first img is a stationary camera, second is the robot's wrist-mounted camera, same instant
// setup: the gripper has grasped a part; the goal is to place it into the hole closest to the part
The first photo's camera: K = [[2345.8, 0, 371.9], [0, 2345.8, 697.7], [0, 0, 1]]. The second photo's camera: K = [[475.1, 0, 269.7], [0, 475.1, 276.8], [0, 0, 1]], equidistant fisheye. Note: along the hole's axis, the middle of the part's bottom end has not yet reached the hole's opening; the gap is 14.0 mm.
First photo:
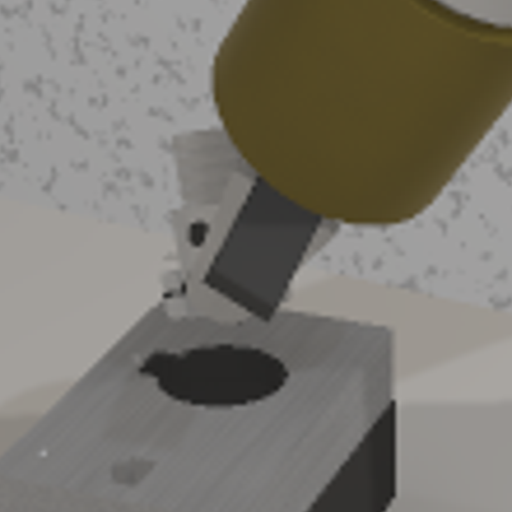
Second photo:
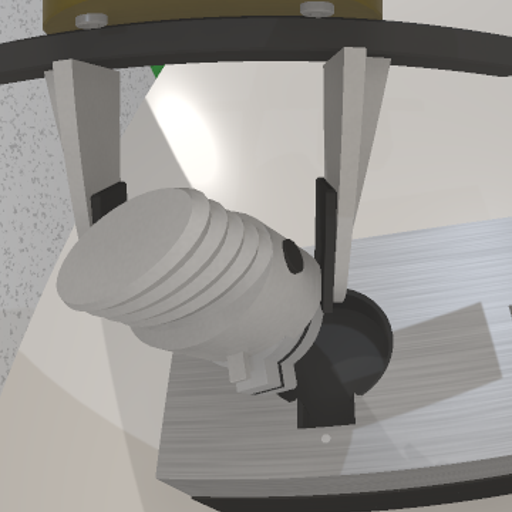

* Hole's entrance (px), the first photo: [221, 375]
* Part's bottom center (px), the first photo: [238, 309]
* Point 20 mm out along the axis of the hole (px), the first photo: [218, 301]
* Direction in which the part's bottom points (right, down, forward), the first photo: [0.15, 0.96, 0.23]
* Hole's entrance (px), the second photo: [324, 343]
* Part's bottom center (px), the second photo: [270, 312]
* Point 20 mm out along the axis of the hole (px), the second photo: [306, 296]
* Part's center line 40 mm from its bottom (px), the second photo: [130, 255]
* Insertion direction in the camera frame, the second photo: [0.27, 0.59, 0.76]
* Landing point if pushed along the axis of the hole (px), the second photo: [286, 343]
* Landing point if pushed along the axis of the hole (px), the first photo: [240, 360]
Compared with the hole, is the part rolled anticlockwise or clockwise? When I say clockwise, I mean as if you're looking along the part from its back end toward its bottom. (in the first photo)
Anticlockwise
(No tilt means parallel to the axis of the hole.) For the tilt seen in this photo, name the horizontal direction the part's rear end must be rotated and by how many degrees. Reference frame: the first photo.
Right, 7.6°
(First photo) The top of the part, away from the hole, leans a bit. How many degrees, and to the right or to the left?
7.6° to the left
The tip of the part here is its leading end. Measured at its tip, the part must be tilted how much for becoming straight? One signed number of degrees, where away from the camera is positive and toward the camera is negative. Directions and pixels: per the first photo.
+22.7°
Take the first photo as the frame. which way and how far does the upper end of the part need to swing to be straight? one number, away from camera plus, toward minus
-22.7°
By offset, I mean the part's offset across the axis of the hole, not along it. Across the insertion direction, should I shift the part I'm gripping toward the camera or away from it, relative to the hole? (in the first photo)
I should shift it toward the camera.
